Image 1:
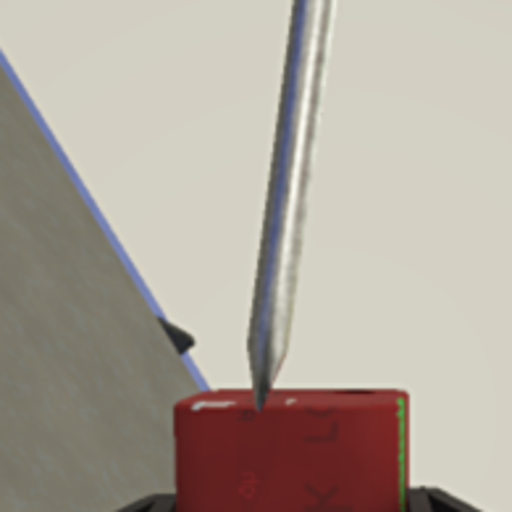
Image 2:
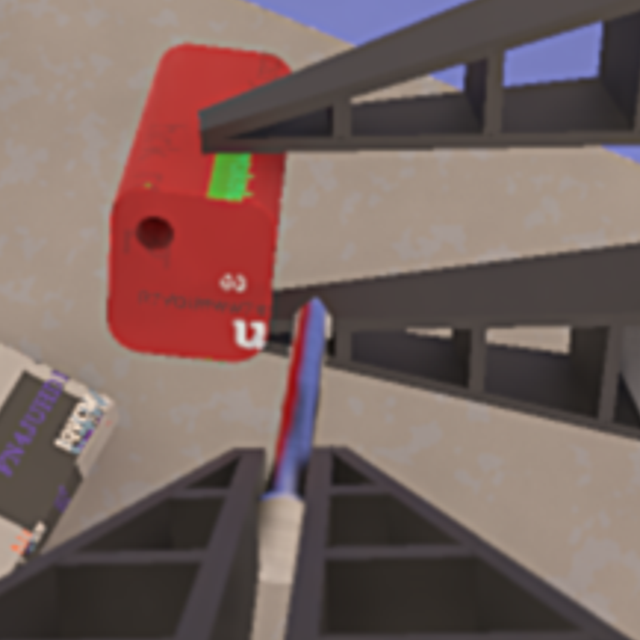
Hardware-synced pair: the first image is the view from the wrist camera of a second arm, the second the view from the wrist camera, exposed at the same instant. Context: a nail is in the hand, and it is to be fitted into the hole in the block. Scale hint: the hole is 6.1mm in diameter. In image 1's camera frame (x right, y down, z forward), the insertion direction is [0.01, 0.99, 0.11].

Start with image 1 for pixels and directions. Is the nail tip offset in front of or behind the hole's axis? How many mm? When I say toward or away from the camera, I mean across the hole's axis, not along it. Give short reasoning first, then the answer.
Image 1: tip at (258, 410), hole at (353, 392)
Image 2: tip at (316, 300), hole at (154, 233)
Let g be the gap along the axis, d the offset away from image 1's camera, and s the offset to the right in image 1
s ≈ -12.7 mm
In image 1 it looks -2.1 mm out along the axis: 1.0 g + 0.09 d = -2.1
In image 2 it looks 27.2 mm across the axis (right is positive): -0.94 d - 0.33 s = 27.2
Solving: g = 0.1 mm, d = -24.5 mm
=> 24.5 mm in front
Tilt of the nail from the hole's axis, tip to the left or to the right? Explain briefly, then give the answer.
Tip at (258, 410)
30 mm back along its center line: (291, 167)
If it were straight, that would be at (254, 164)
The difference has a component of 37.5 px to the right
At about 8.21 px/mm, that's 37.5 / 8.21 = 4.6 mm
Its tail end leans asin(4.6 / 30) = 9° that way, so its tip points to the left
=> left
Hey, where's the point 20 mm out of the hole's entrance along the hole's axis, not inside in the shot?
(352, 252)
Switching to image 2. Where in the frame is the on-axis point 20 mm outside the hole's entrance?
(136, 302)
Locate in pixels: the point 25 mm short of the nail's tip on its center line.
(305, 369)
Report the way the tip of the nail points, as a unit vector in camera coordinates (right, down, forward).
[0.06, -0.42, 0.90]
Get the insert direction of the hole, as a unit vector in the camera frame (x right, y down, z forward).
[0.04, -0.56, 0.83]
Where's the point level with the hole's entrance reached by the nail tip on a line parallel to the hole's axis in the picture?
(316, 299)
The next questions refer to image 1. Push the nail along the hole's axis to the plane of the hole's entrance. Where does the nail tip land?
(258, 411)
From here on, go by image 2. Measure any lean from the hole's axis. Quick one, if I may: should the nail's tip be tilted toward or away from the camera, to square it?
Toward
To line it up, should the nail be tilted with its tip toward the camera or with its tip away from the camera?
Tilt it 8° with its tip toward the camera.
